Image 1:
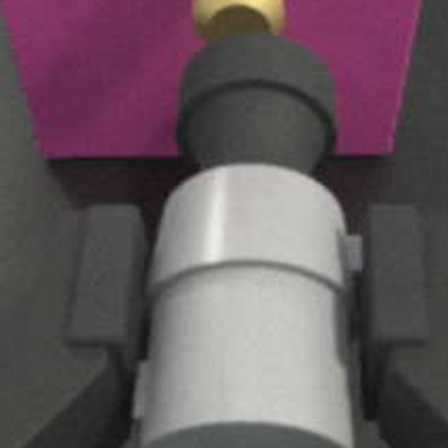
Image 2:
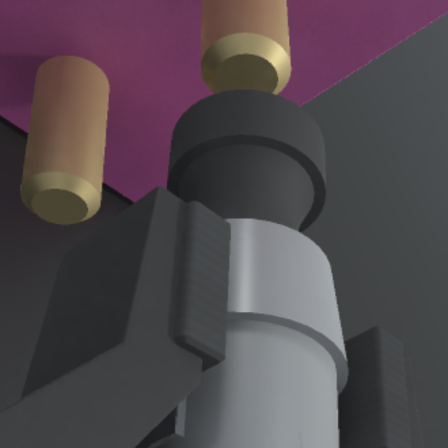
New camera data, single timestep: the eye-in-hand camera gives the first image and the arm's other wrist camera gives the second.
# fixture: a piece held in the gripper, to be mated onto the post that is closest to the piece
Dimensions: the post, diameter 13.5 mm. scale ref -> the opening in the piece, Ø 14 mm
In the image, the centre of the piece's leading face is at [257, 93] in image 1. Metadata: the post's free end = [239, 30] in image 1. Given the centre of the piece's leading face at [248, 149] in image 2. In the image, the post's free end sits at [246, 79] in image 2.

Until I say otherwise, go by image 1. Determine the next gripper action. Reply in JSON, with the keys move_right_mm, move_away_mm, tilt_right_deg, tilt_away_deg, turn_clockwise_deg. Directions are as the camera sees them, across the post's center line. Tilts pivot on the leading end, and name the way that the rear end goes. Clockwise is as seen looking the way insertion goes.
{"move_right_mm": -2.2, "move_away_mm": -2.1, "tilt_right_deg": 4, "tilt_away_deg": 0, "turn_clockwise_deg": 0}
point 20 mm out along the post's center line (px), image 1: [243, 129]
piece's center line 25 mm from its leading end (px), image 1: [253, 232]
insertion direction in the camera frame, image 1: [-0.08, -0.84, 0.54]
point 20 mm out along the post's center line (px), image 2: [249, 182]
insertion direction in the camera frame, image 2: [-0.06, -0.87, 0.50]
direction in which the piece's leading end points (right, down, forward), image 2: [-0.02, -0.84, 0.54]
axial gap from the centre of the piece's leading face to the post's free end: 10.9 mm
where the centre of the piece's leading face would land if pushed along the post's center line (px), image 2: [246, 95]
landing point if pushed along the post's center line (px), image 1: [254, 41]
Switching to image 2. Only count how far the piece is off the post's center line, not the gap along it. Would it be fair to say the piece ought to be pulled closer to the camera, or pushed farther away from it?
pulled
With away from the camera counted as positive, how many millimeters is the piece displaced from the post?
3.1 mm
